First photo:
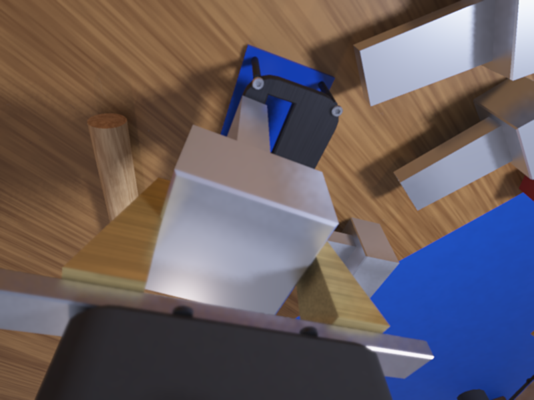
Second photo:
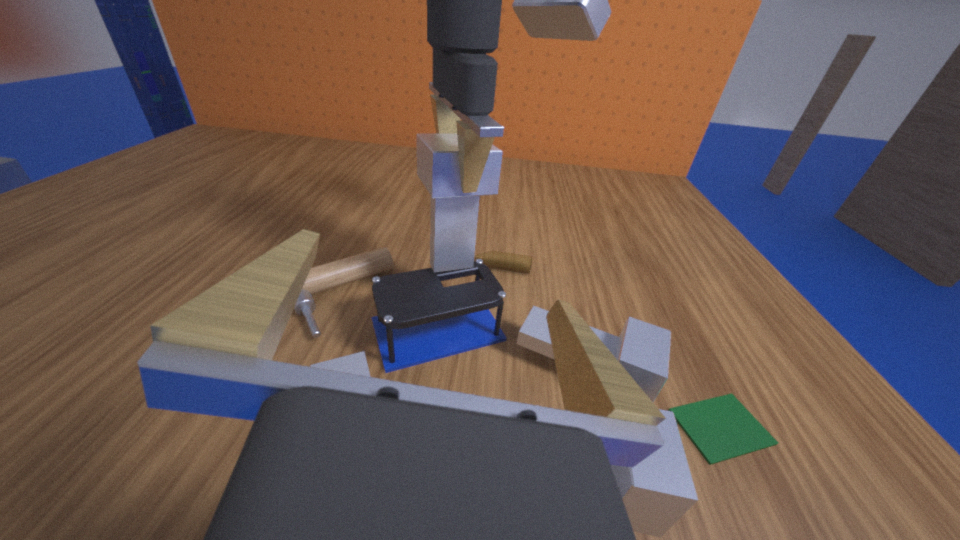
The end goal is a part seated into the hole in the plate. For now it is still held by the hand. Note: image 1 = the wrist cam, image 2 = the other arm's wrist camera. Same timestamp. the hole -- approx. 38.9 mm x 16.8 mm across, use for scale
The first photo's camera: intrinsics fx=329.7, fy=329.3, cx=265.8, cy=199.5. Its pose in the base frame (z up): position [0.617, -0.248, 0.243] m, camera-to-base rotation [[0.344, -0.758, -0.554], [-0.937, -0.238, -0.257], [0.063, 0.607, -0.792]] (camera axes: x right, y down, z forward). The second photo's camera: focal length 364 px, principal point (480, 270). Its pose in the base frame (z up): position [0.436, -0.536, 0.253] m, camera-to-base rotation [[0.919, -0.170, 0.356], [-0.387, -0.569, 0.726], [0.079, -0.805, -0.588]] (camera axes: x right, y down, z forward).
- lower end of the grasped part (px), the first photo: (243, 128)
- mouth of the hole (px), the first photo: (270, 128)
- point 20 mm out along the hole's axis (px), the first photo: (272, 143)
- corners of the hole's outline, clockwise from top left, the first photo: (268, 95), (294, 104), (271, 158), (247, 151)
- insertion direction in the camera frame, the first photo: [-0.06, -0.61, 0.79]
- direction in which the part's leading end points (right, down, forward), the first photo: [-0.02, -0.57, 0.82]
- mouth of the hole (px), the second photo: (461, 276)
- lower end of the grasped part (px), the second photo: (451, 265)
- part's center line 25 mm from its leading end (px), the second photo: (452, 241)
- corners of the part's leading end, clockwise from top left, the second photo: (429, 263), (467, 259), (473, 267), (434, 272)
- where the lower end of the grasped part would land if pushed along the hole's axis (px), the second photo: (451, 267)
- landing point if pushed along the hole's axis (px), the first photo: (243, 126)
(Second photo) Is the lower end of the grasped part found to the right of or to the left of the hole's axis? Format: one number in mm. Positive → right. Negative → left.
-9.7
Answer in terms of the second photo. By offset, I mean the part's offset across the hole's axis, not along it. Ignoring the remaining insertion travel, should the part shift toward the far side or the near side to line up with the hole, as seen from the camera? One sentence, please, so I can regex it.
It should shift toward the near side.
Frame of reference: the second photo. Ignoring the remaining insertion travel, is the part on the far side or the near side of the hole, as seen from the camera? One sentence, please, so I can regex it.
It is on the far side.
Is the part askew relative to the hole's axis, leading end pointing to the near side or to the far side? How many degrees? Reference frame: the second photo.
4° to the near side
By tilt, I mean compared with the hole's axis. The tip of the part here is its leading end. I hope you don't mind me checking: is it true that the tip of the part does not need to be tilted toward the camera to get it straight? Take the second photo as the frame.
Yes
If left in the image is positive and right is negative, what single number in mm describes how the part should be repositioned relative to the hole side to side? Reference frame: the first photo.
-16.5 mm
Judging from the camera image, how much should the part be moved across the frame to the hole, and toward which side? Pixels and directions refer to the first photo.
16.5 mm toward the right
